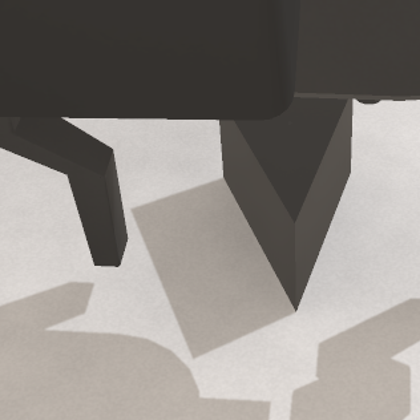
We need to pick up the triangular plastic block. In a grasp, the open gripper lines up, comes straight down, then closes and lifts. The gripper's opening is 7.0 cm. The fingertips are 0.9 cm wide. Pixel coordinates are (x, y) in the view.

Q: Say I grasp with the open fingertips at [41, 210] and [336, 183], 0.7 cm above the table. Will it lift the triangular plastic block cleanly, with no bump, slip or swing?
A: No
